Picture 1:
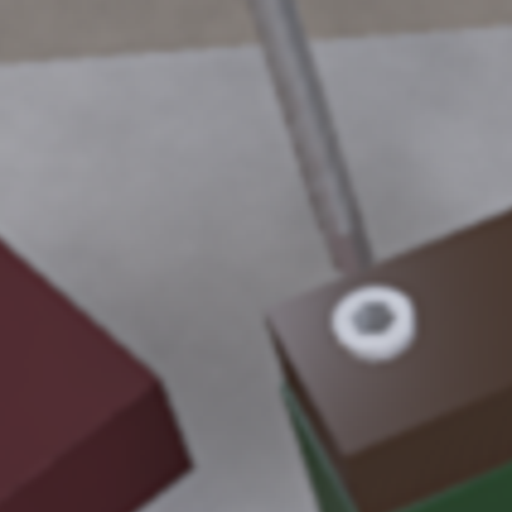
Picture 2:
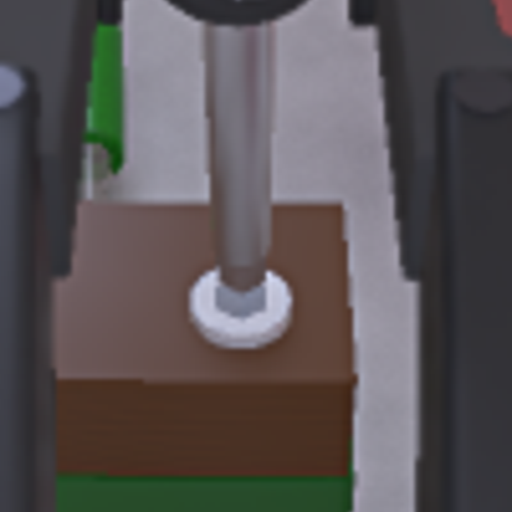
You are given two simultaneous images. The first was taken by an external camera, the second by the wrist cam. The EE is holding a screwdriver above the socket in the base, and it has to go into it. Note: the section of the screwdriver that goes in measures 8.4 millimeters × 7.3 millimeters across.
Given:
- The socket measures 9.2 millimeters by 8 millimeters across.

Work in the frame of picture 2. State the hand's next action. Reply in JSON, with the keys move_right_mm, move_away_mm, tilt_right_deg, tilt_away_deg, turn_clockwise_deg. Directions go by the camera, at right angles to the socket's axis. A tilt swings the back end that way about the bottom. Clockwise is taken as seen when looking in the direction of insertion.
{"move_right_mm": 0.0, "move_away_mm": 4.8, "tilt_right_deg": 1, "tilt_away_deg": 18, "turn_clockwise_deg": 0}
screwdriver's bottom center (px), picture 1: (354,265)
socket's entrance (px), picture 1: (373,318)
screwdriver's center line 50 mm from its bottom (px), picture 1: (282,37)
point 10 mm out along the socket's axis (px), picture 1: (365,286)
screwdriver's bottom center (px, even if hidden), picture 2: (241,271)
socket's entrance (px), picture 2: (240,298)
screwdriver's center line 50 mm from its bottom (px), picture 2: (239,93)
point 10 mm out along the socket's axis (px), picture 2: (241,254)
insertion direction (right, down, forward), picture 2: [-0.02, 0.86, 0.51]
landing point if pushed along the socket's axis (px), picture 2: (240,321)
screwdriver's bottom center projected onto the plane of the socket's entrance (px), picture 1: (363,301)
